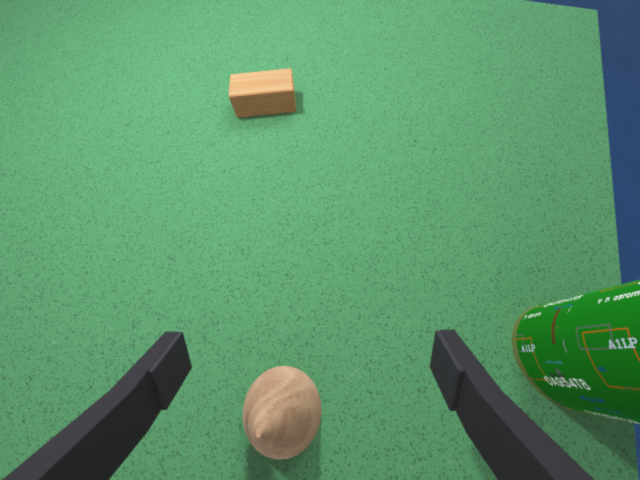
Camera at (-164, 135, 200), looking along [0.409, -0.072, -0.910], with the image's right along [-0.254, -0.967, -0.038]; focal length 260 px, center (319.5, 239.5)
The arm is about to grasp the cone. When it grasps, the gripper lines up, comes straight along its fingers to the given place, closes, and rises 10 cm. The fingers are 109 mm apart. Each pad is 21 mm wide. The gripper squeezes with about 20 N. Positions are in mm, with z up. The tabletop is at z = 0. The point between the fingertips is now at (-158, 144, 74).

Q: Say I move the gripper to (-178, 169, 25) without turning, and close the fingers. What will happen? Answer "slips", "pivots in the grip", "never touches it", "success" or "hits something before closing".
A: success

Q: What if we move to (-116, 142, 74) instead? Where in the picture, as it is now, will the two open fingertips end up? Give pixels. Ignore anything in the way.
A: (188, 264) and (399, 261)

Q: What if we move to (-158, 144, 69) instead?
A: (193, 350) and (427, 349)
